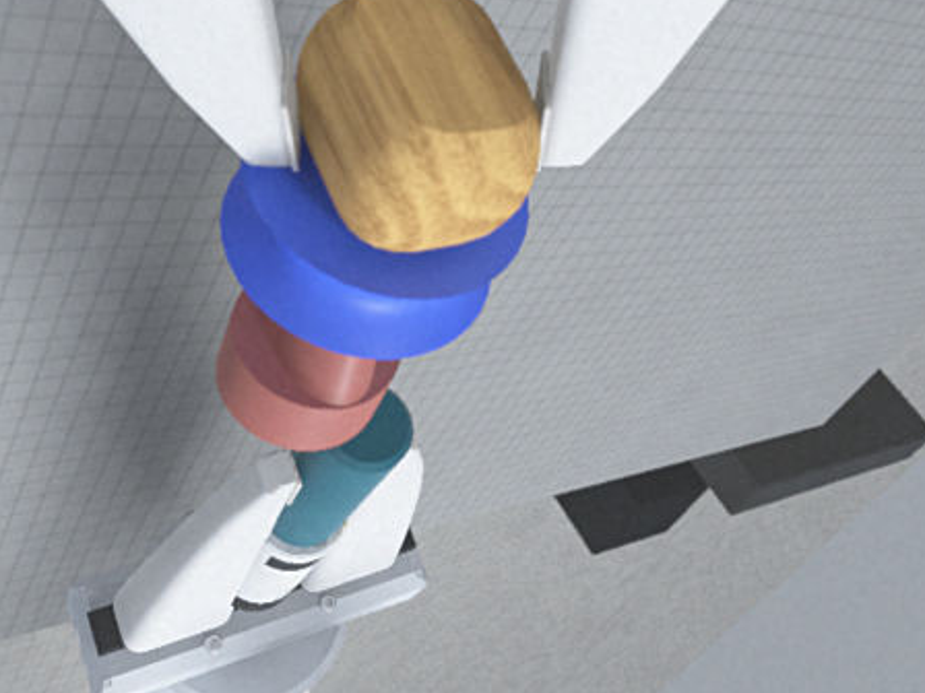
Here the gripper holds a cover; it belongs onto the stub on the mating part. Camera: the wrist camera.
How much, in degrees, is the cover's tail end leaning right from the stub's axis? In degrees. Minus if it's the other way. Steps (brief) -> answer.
Leading end at (298, 377)
50 mm back along its center line: (383, 190)
If it were straight, that would be at (381, 235)
The difference has a component of 0.8 px right
At about 7.38 px/mm, that's 0.8 / 7.38 = 0.1 mm
Its tail end leans asin(0.1 / 50) = 0° that way
Answer: 0
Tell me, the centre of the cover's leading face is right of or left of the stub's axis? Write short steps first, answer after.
Leading end at (298, 377), stub at (368, 423)
Gap along the axis ≈ 18.6 mm
Pushed straight on, it lands at (275, 416)
Its miss has a component of 93.9 px left
Scale that way ≈ 5.43 px/mm
Offset = 93.9 / 5.43 = 17.3 mm
Answer: left
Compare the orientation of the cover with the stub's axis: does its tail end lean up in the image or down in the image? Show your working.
Leading end at (298, 377)
50 mm back along its center line: (383, 190)
If it were straight, that would be at (381, 235)
The difference has a component of 47.8 px up in the image
At about 6.5 px/mm, that's 47.8 / 6.5 = 7.4 mm
Its tail end leans asin(7.4 / 50) = 9° that way, so its leading end points down in the image
Answer: up
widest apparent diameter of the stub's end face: 83 px
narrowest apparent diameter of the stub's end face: 75 px
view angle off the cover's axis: 33°
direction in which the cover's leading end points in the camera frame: [-0.33, 0.54, 0.77]
